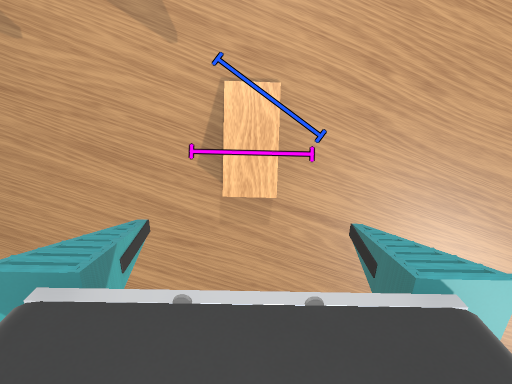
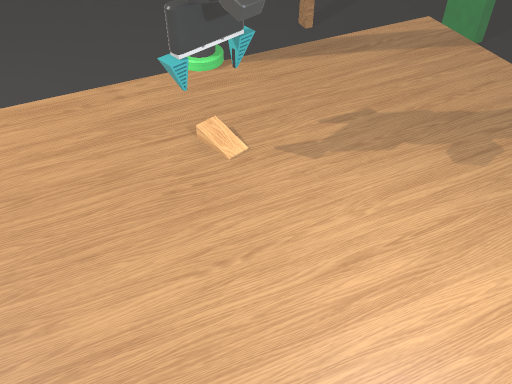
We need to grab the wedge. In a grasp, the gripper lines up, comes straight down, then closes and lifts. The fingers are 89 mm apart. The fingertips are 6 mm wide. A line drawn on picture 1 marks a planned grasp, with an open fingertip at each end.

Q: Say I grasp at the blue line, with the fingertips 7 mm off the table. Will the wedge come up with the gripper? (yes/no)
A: no
